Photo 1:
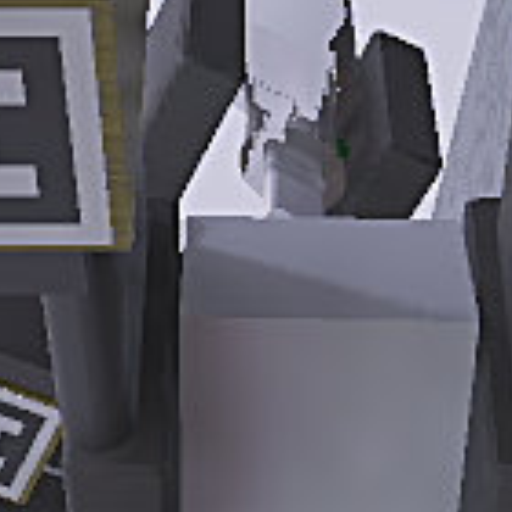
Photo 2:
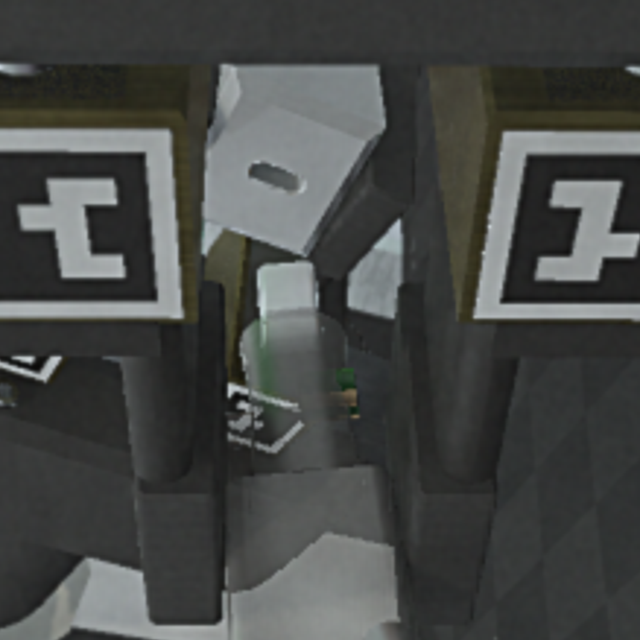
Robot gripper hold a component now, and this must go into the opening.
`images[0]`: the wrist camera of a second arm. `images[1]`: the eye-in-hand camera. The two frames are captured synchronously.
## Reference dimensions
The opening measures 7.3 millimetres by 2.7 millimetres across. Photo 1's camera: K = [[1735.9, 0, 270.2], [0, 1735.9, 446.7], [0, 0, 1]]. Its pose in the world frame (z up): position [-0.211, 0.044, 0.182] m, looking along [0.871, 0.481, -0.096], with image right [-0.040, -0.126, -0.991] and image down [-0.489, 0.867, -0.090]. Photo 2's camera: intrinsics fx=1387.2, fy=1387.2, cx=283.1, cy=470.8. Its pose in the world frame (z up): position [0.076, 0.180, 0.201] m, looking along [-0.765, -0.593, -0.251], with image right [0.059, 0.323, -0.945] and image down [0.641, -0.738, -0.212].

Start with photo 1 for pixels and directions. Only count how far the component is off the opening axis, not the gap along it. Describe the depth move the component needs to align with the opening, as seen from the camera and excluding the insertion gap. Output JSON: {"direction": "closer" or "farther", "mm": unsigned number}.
{"direction": "closer", "mm": 5}

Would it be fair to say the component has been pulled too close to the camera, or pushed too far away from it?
pushed

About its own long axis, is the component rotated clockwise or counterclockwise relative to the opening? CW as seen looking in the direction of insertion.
Counterclockwise

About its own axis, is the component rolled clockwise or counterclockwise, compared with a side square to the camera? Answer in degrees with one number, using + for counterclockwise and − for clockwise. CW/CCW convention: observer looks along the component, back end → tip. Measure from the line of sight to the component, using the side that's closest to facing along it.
+33

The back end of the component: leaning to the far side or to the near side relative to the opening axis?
Far side

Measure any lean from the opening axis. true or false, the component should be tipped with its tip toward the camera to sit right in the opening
false

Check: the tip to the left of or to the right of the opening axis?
Left

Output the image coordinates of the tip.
[295, 227]

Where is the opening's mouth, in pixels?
[325, 328]

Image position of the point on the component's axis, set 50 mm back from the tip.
[287, 39]

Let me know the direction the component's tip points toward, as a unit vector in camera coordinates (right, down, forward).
[0.01, 0.55, -0.84]

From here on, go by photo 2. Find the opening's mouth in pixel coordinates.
[277, 178]

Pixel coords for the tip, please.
[285, 270]

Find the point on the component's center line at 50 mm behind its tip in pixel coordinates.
[319, 609]

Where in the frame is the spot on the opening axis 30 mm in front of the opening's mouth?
[284, 337]

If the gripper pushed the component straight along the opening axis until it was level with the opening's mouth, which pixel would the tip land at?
[279, 145]

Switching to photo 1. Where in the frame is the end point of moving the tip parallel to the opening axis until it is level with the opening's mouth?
[300, 375]
